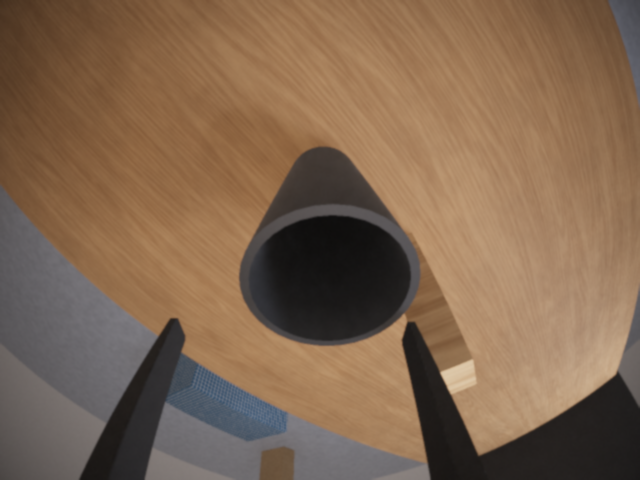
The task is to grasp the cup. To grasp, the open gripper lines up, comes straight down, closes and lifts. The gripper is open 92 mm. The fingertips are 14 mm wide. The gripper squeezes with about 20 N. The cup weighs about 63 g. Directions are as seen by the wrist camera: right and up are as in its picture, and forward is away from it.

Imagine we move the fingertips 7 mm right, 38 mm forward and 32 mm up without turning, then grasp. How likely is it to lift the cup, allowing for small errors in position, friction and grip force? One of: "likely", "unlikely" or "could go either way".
likely

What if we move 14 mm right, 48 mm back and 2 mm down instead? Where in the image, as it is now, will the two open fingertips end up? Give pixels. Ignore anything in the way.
(154, 386) and (493, 382)
